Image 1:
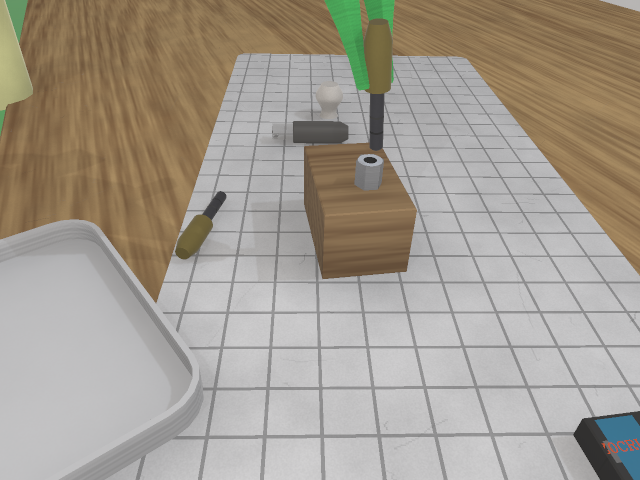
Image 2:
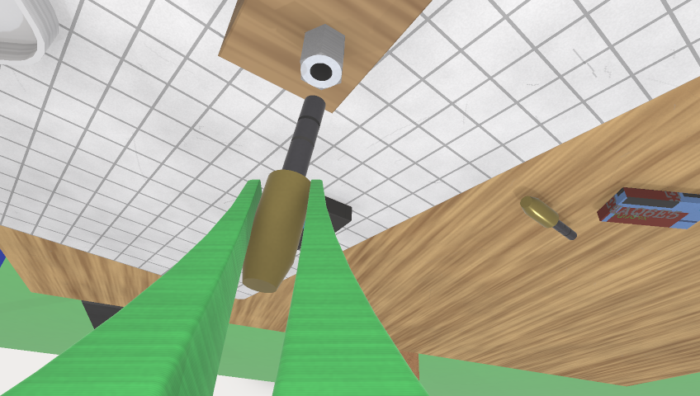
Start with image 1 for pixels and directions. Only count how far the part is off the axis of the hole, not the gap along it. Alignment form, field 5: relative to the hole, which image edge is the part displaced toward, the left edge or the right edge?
Right edge

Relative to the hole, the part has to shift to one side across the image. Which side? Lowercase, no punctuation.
left

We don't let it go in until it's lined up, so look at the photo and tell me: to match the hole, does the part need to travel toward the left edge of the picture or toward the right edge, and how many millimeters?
Toward the left edge, 2 mm

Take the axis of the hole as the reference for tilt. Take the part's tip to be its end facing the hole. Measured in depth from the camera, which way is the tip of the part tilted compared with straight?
Away from the camera

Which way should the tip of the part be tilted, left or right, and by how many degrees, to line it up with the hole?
Left, 4 degrees

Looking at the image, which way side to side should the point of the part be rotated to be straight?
Left

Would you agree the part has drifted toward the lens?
Yes

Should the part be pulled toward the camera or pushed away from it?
pushed

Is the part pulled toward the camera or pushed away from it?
pulled
